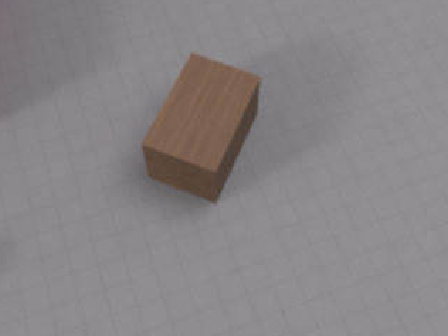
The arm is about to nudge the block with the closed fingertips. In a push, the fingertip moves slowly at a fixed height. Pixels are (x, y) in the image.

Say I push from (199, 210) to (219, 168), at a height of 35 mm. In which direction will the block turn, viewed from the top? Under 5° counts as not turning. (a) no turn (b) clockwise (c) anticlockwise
c
